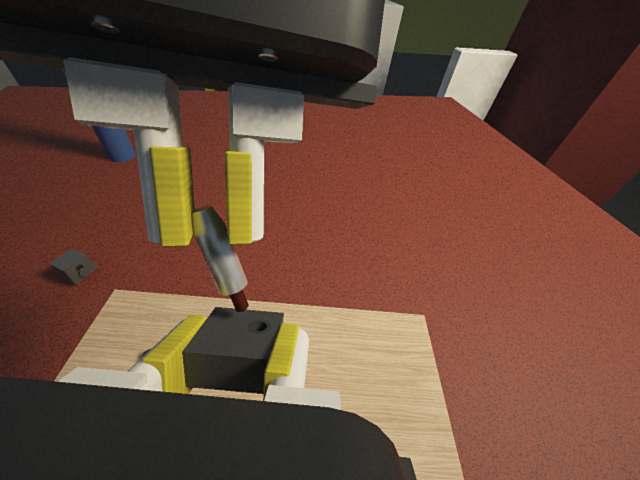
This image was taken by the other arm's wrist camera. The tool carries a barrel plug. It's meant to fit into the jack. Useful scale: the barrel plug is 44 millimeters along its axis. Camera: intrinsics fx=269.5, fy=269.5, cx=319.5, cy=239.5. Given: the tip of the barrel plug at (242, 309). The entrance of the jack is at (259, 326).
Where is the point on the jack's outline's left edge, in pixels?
(251, 327)
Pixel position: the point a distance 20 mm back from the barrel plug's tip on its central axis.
(225, 267)
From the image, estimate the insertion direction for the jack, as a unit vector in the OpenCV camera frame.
[-0.08, 0.95, 0.32]
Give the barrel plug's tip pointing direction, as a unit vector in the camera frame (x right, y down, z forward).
[0.22, 0.90, 0.38]
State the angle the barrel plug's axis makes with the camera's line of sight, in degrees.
59
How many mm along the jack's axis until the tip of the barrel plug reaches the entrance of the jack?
5.3 mm
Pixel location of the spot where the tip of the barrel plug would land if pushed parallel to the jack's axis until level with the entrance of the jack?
(243, 320)
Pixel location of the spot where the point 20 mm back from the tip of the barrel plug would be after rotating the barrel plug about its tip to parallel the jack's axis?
(242, 264)
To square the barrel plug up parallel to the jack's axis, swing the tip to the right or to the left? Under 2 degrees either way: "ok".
Left
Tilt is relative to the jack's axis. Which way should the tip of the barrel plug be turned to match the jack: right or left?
Left
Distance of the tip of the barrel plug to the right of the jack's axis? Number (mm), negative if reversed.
-6.5
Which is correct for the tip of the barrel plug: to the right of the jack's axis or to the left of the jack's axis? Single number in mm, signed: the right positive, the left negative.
-6.5
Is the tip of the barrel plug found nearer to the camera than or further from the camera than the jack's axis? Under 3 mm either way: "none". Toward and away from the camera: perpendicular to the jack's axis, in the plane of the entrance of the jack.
Further
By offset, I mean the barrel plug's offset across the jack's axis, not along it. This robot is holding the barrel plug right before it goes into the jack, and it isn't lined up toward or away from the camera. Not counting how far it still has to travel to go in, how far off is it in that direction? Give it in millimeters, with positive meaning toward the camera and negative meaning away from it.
-5.2 mm
